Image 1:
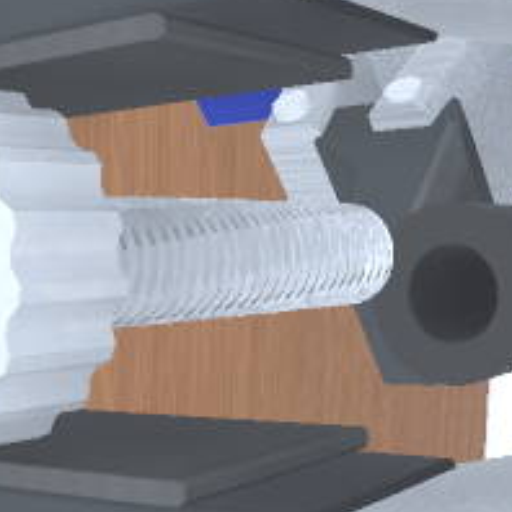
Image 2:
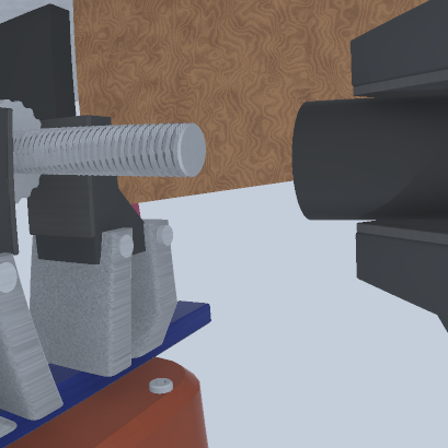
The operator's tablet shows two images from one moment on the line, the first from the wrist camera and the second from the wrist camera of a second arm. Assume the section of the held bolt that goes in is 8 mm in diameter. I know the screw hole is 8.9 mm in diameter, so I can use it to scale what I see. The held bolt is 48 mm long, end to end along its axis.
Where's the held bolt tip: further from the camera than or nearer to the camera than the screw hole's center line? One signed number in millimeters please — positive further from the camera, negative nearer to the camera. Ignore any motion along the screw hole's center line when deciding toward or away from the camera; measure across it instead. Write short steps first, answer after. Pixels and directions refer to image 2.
Image 2: tip at (193, 149), screw hole at (311, 160)
Image 1: tip at (352, 253), screw hole at (452, 293)
Let g be the gap along the axis, d the offset away from image 2's camera, and s the offset downward in image 2
s ≈ -2.1 mm
In image 2 it looks 16.7 mm out along the axis: 0.96 g - 0.29 d = 16.7
In image 1 it looks -4.0 mm across the axis (down is positive): 0.99 d + 0.11 s = -4.0
Solving: g = 16.2 mm, d = -3.8 mm
Answer: -3.8

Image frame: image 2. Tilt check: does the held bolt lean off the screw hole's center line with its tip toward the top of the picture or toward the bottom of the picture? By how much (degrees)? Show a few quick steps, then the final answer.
Tip at (193, 149)
30 mm back along its center line: (47, 151)
If it were straight, that would be at (47, 157)
The difference has a component of 6.6 px toward the top of the picture
At about 5.86 px/mm, that's 6.6 / 5.86 = 1.1 mm
Its rear end leans asin(1.1 / 30) = 2° that way, so its tip points toward the bottom of the picture
Answer: 2° down

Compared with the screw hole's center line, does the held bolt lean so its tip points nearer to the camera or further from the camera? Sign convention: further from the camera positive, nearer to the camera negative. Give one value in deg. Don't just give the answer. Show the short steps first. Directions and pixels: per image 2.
Tip at (193, 149)
30 mm back along its center line: (47, 151)
If it were straight, that would be at (47, 157)
The difference has a component of 0.1 px further from the camera
At about 4.01 px/mm, that's 0.1 / 4.01 = 0.0 mm
Its rear end leans asin(0.0 / 30) = 0° that way
Answer: 0
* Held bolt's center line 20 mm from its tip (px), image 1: (207, 258)
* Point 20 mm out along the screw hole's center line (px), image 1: (355, 304)
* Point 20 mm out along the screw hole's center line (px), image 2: (185, 164)
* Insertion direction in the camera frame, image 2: [0.97, -0.02, -0.23]
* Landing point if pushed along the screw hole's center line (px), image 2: (302, 145)
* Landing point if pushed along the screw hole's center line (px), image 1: (430, 250)
